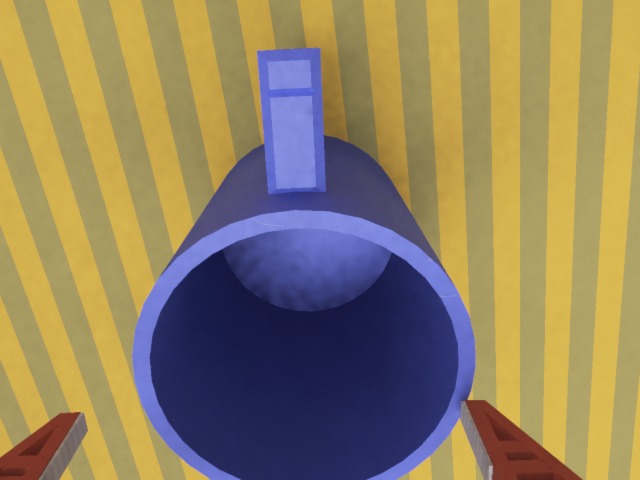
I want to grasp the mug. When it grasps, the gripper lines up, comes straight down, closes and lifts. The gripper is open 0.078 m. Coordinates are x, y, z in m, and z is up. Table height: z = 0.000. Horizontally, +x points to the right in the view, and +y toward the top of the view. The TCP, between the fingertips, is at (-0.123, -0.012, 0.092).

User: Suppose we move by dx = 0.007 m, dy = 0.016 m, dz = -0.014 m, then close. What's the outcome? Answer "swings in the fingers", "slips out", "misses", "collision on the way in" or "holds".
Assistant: holds
